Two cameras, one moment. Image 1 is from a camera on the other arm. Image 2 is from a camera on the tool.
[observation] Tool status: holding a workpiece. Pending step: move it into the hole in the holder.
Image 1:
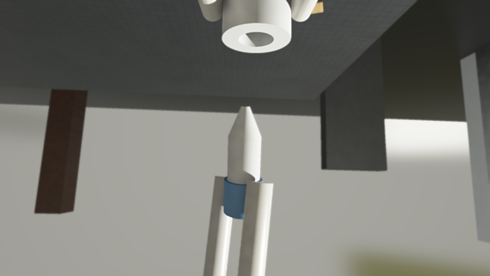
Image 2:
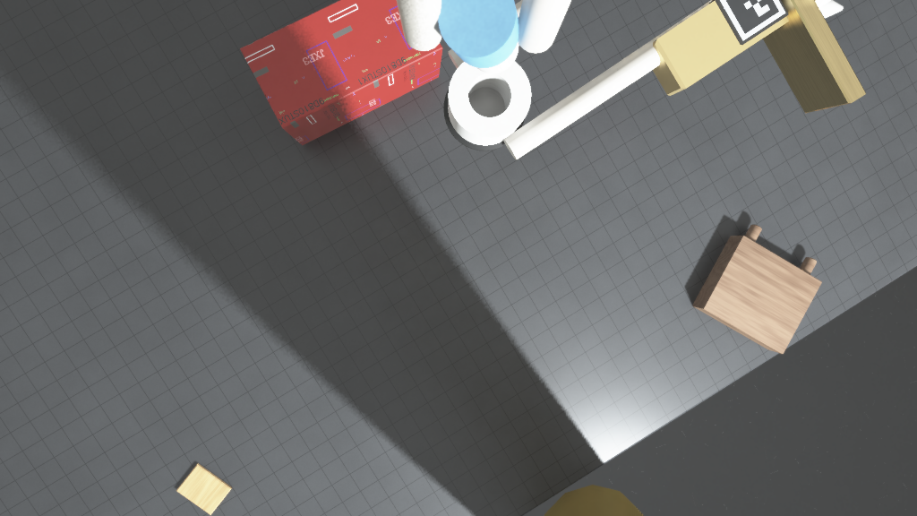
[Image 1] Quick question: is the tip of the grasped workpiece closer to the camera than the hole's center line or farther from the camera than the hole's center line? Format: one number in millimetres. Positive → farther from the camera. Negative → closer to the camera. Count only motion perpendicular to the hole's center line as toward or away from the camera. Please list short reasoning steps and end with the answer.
Image 1: leading end at (245, 106), hole at (256, 39)
Image 2: leading end at (497, 55), hole at (489, 95)
Let g be the gap along the axis, d the offset away from image 1's camera, and s the offset to the right in image 1
s ≈ -3.8 mm
In image 1 it looks 23.2 mm out along the axis: 0.92 g + 0.4 d + 0.01 s = 23.2
In image 2 it looks 10.1 mm out along the axis: 0.23 g - 0.8 d - 0.55 s = 10.1
Solving: g = 26.3 mm, d = -2.4 mm
Final answer: -2.4

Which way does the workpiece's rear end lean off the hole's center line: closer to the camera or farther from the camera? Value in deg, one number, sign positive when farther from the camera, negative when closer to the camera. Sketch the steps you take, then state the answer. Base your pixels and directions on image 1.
If it were straight, the workpiece would be seen about 79° from end-on
It's seen about 92° from end-on
Its rear end leans 92 - 79 = 13° farther from the camera, so its leading end points closer to the camera
Final answer: +13
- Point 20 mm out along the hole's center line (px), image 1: (255, 91)
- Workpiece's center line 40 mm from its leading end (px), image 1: (242, 209)
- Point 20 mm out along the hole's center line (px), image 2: (496, 79)
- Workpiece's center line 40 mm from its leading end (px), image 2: (477, 17)
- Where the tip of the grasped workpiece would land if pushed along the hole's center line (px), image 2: (489, 80)
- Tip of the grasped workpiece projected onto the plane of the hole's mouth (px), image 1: (246, 37)

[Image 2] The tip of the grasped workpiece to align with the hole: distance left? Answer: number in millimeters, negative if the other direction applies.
-0.2
